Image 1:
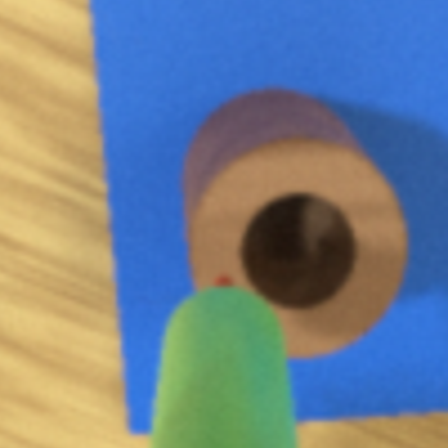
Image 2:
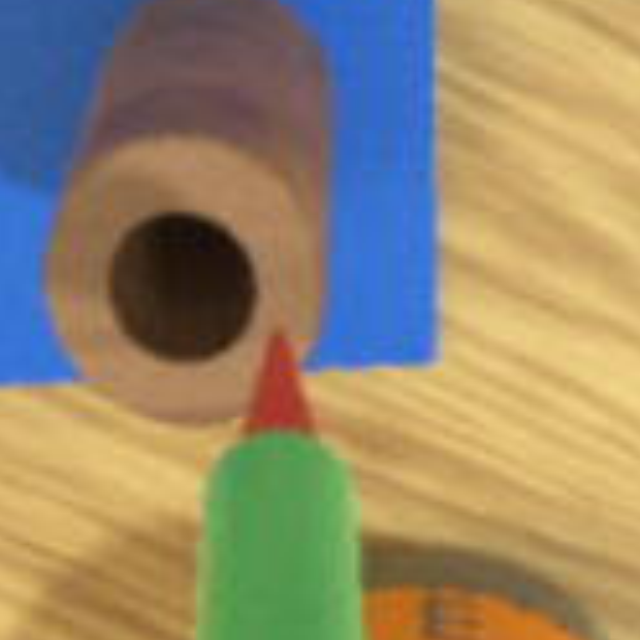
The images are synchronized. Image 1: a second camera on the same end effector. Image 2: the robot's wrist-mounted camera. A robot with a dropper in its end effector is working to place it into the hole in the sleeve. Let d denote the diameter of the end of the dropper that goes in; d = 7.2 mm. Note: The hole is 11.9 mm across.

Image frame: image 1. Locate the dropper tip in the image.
[224, 282]
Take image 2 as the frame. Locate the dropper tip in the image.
[278, 340]
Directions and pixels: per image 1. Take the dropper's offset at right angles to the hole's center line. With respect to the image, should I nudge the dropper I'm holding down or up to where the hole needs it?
up
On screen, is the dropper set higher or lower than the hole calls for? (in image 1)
lower
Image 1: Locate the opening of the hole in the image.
[298, 251]
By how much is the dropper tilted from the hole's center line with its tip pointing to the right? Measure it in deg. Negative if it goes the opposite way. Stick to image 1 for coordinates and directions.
2
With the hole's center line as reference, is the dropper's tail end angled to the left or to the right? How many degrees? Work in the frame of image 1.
Left, 2°
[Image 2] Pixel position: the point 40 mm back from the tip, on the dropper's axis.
[278, 611]
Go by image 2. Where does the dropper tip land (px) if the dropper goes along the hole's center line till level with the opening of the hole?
[283, 282]
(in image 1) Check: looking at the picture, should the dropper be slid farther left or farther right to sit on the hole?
Farther right
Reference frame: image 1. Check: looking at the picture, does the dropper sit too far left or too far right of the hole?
Too far left
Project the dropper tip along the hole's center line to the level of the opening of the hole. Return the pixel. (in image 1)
[220, 259]
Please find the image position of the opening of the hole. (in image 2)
[182, 289]
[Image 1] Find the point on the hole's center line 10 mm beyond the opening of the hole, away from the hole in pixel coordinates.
[306, 272]
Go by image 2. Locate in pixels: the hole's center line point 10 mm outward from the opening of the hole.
[173, 340]
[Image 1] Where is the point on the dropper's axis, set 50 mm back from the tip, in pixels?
[224, 427]
